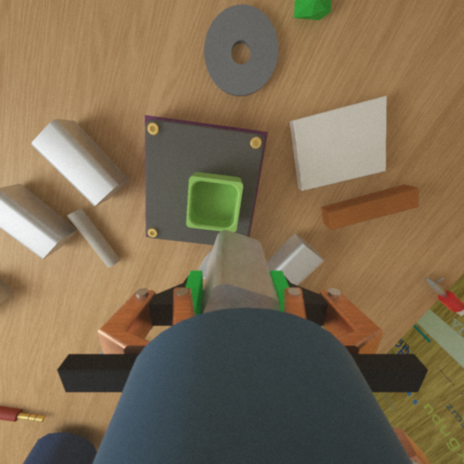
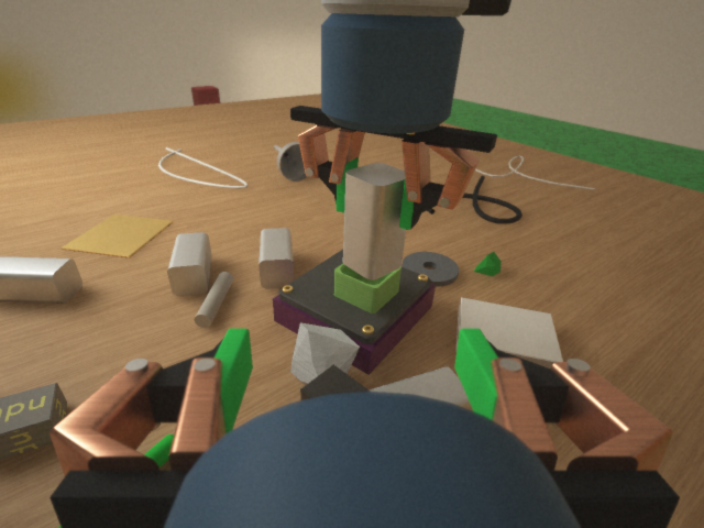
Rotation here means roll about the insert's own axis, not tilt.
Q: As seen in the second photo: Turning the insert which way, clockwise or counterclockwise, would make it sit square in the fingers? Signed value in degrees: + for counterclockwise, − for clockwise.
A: 20
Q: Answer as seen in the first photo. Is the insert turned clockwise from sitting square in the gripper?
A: yes
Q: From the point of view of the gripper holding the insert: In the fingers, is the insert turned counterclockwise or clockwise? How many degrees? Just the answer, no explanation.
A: clockwise, 20°
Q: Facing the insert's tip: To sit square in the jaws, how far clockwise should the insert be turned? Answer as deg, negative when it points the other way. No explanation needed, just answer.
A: 20
